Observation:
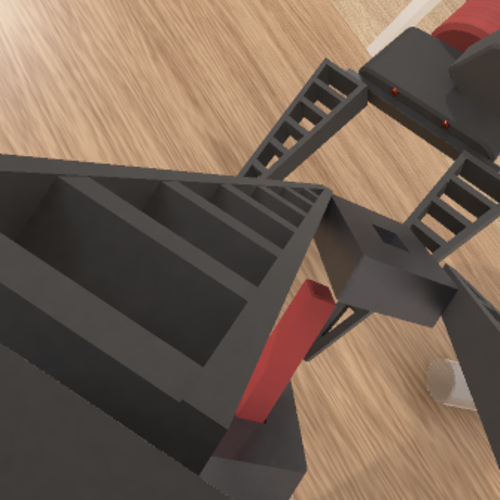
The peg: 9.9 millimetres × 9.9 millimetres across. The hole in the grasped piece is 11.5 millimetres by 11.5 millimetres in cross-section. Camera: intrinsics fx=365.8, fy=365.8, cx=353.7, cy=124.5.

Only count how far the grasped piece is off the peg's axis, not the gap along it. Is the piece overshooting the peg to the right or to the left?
right

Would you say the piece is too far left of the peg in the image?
No

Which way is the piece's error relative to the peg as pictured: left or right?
Right

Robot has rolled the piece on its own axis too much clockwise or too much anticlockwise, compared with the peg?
anticlockwise

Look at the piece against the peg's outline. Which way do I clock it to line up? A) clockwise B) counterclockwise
A

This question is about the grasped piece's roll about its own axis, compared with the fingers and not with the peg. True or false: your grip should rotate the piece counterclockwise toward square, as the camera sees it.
False

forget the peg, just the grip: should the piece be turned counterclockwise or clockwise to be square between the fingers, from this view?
clockwise

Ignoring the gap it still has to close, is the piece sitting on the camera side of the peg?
No

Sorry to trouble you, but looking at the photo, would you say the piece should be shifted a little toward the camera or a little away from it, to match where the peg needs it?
toward

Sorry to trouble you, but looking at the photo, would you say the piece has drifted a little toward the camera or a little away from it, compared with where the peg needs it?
away

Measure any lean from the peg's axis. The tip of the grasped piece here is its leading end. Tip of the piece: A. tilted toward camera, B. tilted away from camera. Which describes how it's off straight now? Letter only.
B

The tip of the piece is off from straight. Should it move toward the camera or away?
toward
